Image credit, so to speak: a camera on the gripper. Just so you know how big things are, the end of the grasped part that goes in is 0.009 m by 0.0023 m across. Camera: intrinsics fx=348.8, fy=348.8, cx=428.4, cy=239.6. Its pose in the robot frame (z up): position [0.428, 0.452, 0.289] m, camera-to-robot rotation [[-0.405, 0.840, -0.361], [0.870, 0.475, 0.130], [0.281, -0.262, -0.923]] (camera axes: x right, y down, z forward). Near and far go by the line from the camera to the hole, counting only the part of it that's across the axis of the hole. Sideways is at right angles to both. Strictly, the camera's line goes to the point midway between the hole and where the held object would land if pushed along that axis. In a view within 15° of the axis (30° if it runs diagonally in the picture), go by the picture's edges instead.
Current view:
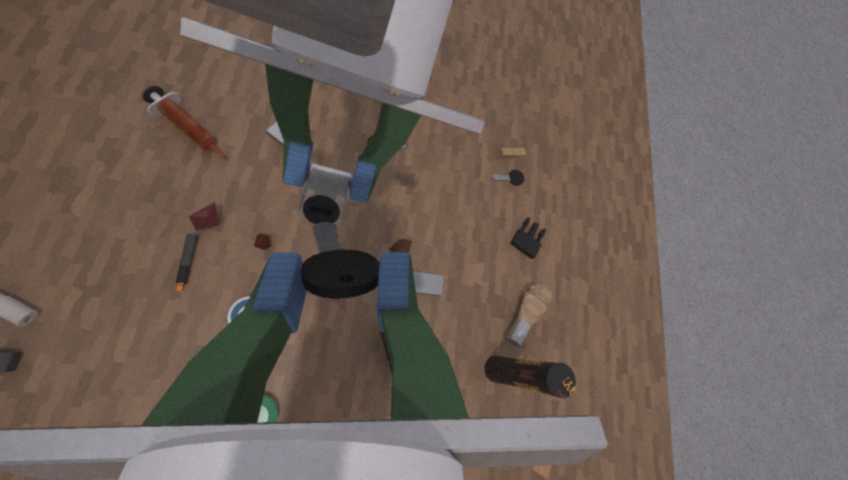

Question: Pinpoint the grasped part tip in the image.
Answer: (324,225)
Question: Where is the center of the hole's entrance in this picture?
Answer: (321,210)
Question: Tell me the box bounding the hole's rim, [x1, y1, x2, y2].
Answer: [309, 205, 333, 216]
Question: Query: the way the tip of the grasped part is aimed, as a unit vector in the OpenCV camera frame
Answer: [-0.40, -0.42, 0.82]
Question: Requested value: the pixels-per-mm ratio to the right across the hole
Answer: 2.5
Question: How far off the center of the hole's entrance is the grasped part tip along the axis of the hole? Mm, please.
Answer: 15.1 mm
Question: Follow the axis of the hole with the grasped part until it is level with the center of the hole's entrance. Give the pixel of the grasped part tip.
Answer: (329,204)
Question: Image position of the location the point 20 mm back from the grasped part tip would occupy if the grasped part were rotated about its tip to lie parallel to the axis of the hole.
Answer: (315,258)
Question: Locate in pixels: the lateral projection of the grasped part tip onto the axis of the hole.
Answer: (315,231)
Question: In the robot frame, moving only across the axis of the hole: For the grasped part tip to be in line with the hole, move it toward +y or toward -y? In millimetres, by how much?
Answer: 1.7 mm -y
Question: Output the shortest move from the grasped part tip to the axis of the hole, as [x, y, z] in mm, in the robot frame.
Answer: [3.0, -1.7, -2.9]
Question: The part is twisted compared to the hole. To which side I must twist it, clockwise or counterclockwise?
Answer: Clockwise
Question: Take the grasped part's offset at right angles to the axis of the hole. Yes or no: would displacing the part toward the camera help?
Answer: No
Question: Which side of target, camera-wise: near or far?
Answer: Near.
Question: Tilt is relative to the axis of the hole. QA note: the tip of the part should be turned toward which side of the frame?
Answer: Right
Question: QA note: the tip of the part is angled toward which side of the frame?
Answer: Left
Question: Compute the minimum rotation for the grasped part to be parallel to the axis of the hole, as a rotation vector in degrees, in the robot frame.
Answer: [4, 15, -11]
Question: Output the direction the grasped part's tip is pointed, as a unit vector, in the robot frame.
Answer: [-0.49, -0.43, -0.76]
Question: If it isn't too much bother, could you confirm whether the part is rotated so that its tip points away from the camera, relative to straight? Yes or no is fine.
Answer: Yes
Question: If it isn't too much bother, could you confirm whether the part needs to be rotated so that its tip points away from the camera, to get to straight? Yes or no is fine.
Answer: No
